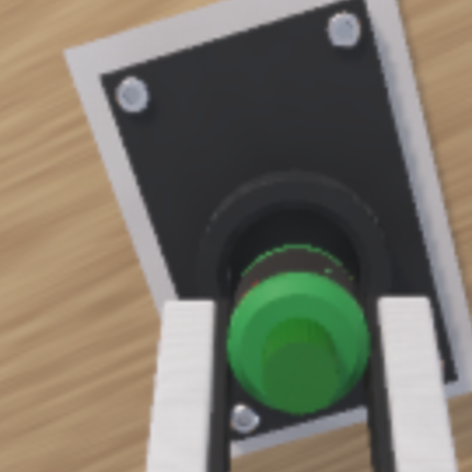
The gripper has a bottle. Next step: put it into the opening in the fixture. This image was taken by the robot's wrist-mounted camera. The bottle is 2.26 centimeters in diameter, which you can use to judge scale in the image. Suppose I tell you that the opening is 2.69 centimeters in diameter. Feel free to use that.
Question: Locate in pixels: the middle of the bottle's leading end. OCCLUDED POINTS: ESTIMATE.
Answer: [296, 303]
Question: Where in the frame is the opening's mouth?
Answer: [294, 277]
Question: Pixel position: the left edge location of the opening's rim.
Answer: [227, 278]
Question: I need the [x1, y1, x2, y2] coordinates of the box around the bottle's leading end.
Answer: [246, 254, 346, 350]
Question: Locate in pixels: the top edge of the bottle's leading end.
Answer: [296, 254]
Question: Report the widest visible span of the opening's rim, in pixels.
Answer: 133 px
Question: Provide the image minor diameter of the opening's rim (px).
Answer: 129 px
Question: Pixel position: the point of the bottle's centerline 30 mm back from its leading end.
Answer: [299, 358]
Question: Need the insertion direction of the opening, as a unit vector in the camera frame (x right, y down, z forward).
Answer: [-0.03, -0.36, 0.93]
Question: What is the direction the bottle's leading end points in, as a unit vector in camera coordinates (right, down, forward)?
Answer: [-0.03, -0.36, 0.93]
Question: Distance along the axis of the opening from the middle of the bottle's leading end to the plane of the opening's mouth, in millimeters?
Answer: Unclear when looking along the axis: about 2 to 21 mm. A look from the side would settle it.
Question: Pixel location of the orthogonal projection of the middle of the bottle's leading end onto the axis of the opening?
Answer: [295, 299]
